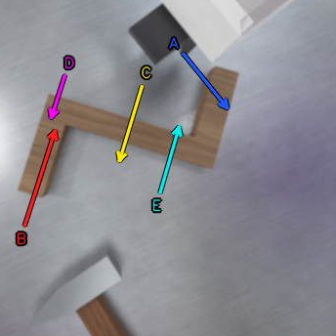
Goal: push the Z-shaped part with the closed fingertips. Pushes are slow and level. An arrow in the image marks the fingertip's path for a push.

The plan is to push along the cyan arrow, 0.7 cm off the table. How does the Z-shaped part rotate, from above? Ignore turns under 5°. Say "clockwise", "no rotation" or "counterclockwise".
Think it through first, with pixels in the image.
The push goes from [160, 192] to [179, 127].
In the image, it goes mostly up.
The center of mass is at [129, 131].
The push's line passes right of the center of mass.
Pushing up, right of the center of mass, turns it counterclockwise.
Answer: counterclockwise
